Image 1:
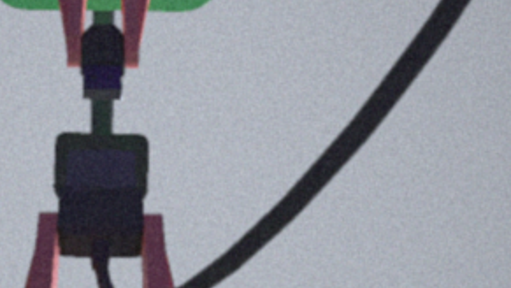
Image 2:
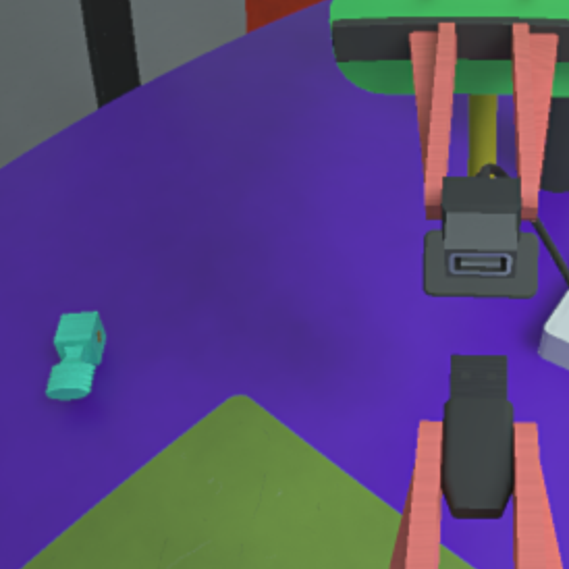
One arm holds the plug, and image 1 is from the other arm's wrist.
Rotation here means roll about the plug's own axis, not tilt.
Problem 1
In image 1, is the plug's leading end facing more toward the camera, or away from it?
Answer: Toward
